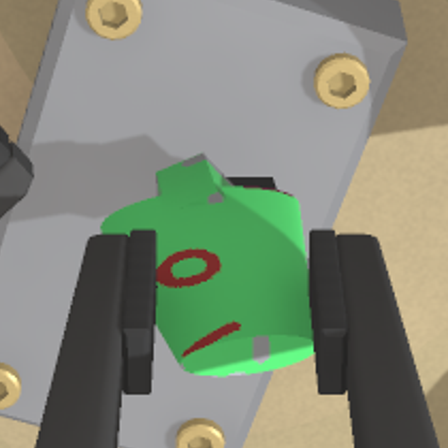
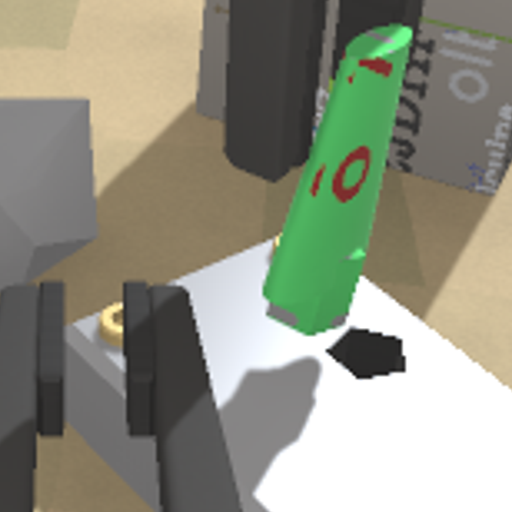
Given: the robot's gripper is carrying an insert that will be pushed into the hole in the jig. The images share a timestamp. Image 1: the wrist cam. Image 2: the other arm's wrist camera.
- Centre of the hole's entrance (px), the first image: x=246, y=208
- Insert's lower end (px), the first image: x=191, y=189
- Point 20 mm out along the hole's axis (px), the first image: x=246, y=302
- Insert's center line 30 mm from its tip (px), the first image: x=246, y=346
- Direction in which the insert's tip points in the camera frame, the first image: [-0.18, -0.52, 0.83]
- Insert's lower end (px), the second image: x=303, y=314
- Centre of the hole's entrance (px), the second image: x=368, y=353
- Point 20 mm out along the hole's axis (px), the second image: x=395, y=204
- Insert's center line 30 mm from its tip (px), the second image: x=375, y=55
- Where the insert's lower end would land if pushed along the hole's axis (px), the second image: x=296, y=359
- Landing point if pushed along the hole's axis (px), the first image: x=192, y=162
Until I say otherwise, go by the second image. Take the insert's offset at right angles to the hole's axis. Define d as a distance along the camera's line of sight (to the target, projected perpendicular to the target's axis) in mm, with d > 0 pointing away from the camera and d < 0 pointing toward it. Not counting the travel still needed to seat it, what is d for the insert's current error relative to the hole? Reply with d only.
-3.0
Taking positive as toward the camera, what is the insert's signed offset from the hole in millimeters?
+3.0 mm
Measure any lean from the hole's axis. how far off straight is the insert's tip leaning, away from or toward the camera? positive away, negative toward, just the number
-9°
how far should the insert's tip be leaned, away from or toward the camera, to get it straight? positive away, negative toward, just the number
+9°
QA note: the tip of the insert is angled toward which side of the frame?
Left
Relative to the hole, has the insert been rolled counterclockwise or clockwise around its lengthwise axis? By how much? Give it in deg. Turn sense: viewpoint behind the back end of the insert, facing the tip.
Counterclockwise, 20 deg
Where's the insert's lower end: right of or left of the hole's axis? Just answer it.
Left
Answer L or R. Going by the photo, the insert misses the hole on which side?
L
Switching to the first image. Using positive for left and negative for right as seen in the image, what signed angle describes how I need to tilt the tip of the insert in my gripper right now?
-11°
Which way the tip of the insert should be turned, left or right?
It should be turned to the right.
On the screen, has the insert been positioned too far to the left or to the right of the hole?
It has been positioned too far to the left.
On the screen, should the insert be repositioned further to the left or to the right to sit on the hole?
It should be repositioned further to the right.
